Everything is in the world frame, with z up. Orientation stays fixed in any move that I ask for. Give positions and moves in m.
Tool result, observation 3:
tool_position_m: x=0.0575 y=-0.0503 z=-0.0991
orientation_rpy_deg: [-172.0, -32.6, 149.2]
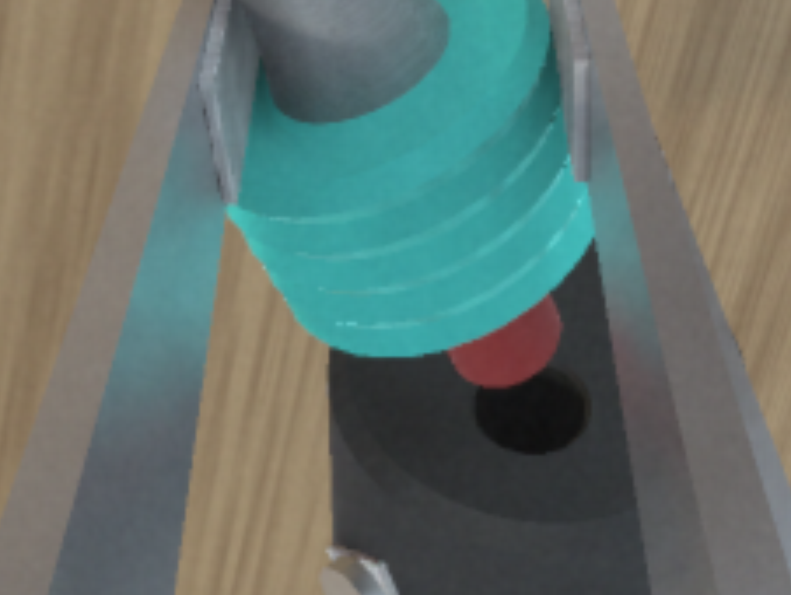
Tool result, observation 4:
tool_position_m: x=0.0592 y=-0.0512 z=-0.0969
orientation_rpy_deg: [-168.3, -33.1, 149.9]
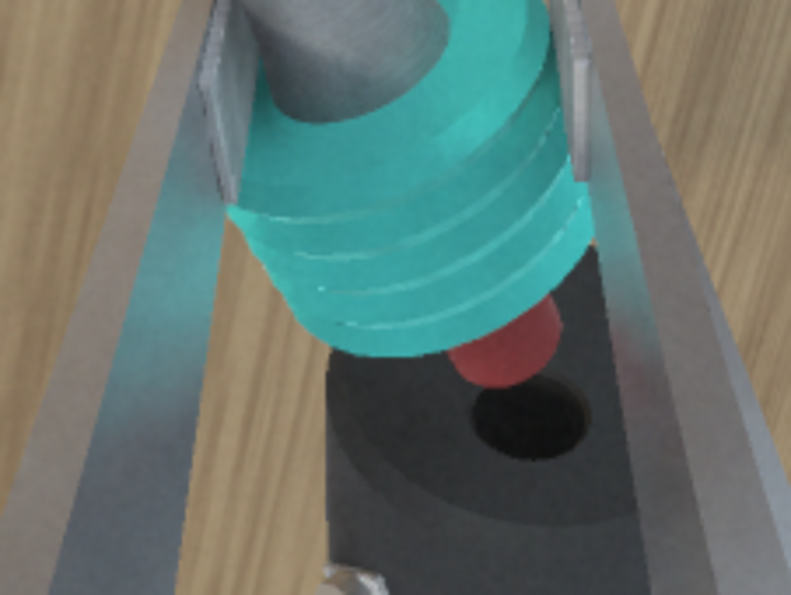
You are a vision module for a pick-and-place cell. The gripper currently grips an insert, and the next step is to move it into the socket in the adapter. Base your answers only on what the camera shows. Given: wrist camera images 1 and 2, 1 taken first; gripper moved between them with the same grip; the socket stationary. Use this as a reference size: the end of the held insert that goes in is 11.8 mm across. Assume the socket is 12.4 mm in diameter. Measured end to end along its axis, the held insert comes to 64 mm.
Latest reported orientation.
[-168.3, -33.1, 149.9]
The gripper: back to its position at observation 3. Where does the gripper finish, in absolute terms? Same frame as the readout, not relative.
x=0.0575 y=-0.0503 z=-0.0991
